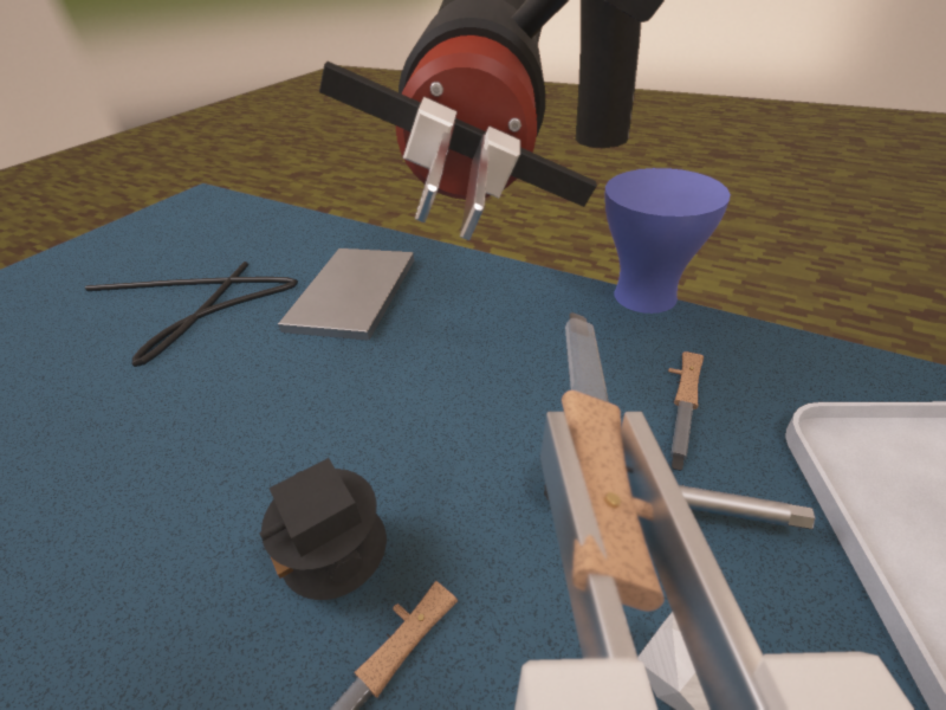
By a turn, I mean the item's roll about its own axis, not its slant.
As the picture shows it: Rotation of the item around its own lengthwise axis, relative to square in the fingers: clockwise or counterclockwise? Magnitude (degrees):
clockwise, 17°
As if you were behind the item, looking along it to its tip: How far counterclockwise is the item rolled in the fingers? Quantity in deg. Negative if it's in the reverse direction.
-17
